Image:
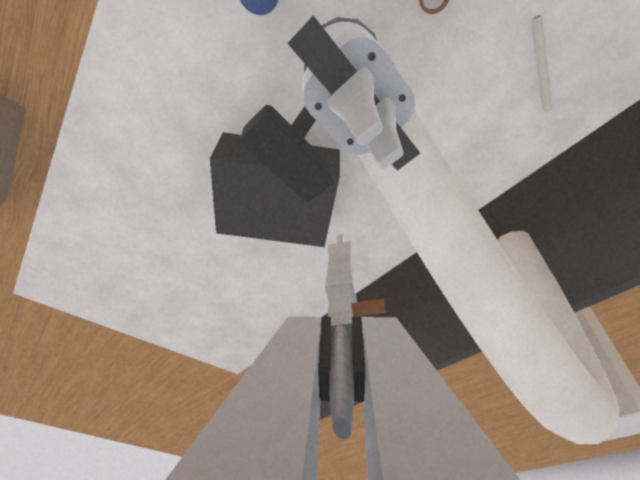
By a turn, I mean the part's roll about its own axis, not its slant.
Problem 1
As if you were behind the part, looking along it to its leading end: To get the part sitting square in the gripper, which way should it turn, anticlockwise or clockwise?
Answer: Clockwise
